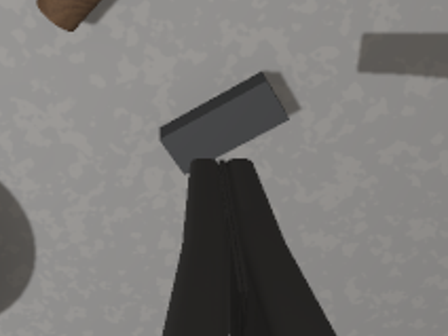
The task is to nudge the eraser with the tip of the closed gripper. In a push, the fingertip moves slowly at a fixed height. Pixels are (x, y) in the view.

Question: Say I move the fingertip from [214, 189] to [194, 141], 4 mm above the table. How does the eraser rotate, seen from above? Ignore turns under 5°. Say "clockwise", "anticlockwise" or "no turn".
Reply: clockwise
